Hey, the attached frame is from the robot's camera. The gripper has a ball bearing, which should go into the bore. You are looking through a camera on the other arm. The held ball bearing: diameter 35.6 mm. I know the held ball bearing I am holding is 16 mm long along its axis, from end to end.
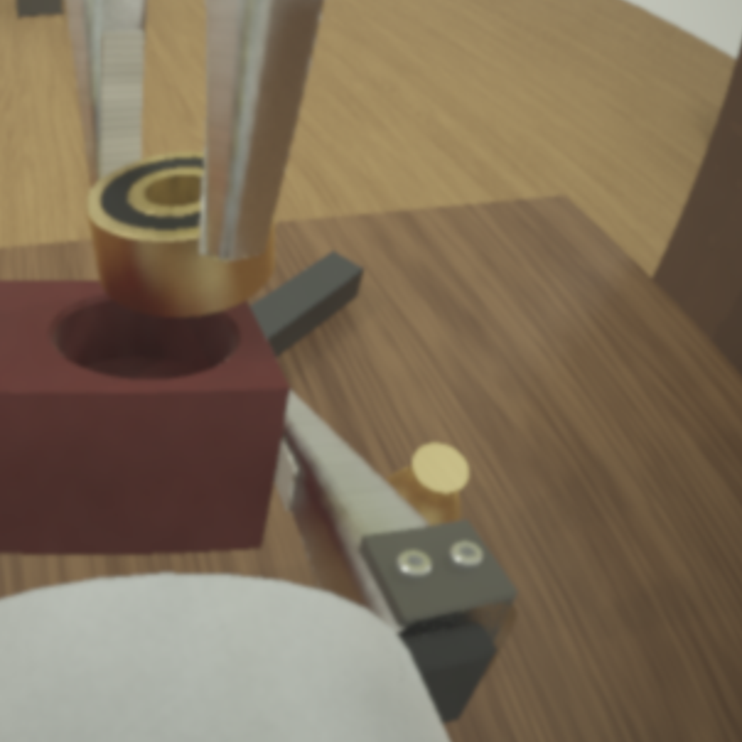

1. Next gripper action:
Tilt the ball bearing's back end 8° right and 11° away from the camera, pivoting on its leading end. Move the ball bearing 8 mm left and 6 mm toward the camera. Then guide it straight in.
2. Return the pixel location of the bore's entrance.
[144, 329]
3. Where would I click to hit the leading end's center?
[186, 262]
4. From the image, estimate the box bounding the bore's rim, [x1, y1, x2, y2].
[54, 293, 235, 376]
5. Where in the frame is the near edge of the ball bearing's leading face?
[189, 316]
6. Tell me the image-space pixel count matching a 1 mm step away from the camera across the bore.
2.3
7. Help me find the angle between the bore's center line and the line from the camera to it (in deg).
63
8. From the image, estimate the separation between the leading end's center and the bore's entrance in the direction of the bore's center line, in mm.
12
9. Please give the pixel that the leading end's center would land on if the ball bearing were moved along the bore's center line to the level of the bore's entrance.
[183, 317]
